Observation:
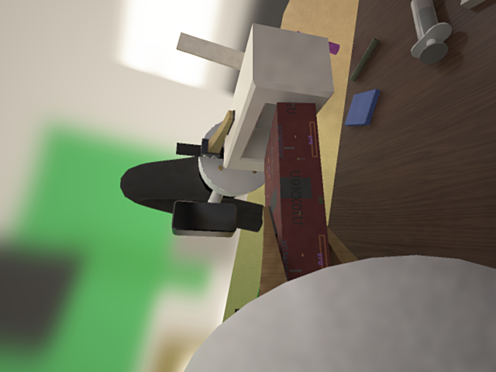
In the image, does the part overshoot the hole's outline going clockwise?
No.

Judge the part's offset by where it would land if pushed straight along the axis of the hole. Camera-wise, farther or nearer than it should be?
Nearer

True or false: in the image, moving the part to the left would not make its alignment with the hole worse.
True

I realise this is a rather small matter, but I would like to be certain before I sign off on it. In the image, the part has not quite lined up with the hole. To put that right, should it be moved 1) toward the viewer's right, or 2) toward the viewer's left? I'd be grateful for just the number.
2
